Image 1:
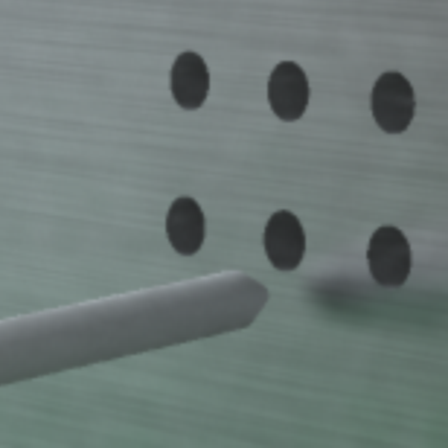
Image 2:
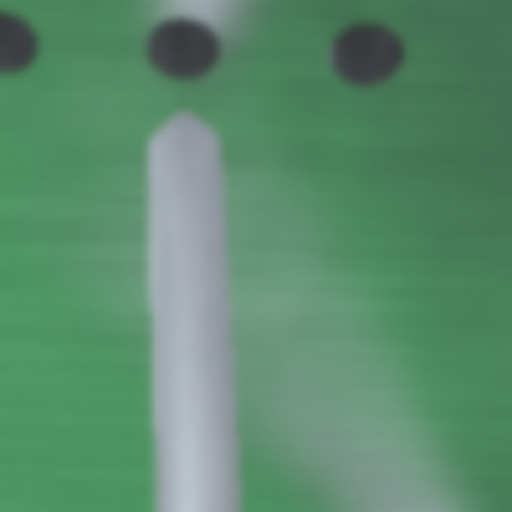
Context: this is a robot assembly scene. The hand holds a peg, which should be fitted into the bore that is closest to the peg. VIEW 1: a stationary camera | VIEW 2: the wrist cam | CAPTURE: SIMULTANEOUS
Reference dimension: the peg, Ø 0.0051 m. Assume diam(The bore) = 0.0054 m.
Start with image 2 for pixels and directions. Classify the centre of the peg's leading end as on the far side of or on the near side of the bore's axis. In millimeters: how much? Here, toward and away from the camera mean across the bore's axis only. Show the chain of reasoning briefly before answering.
Image 2: tip at [183, 122], bore at [182, 49]
Image 1: tip at [261, 294], bore at [284, 241]
Let g be the gap along the axis, d the offset away from image 2's camera, and s the offset to the right in image 2
s ≈ 0.5 mm
In image 2 it looks 5.2 mm out along the axis: 0.56 g + 0.83 d = 5.2
In image 1 it looks 4.3 mm across the axis (down is positive): 0.97 d + 0.23 s = 4.3
Solving: g = 2.9 mm, d = 4.3 mm
Answer: 4.3 mm to the far side
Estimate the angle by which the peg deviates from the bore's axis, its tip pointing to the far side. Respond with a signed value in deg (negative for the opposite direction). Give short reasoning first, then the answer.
If it were straight, the peg would be seen about 36° from end-on
It's seen about 39° from end-on
Its rear end leans 39 - 36 = 3° to the far side, so its tip points to the near side
Answer: -3
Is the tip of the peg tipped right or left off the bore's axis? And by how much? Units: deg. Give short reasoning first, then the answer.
Tip at [183, 122]
30 mm back along its center line: [195, 430]
If it were straight, that would be at [159, 414]
The difference has a component of 37.1 px right
At about 16.08 px/mm, that's 37.1 / 16.08 = 2.3 mm
Its rear end leans asin(2.3 / 30) = 4° that way, so its tip points left
Answer: 4 deg left
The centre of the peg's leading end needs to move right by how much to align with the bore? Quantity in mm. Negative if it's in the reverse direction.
-0.5
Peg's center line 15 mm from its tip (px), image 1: [138, 322]
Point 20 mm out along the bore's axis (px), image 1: [108, 261]
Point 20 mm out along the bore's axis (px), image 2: [167, 226]
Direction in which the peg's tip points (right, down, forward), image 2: [0.00, -0.76, 0.65]
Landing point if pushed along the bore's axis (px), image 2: [185, 99]
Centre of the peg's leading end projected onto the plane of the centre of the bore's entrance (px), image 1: [285, 291]
